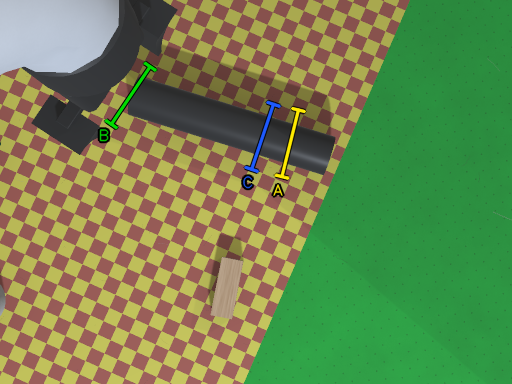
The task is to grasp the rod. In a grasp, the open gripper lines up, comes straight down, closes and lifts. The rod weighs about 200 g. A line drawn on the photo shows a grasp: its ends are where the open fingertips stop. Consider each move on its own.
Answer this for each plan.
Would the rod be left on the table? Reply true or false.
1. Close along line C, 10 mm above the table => false
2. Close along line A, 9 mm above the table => false
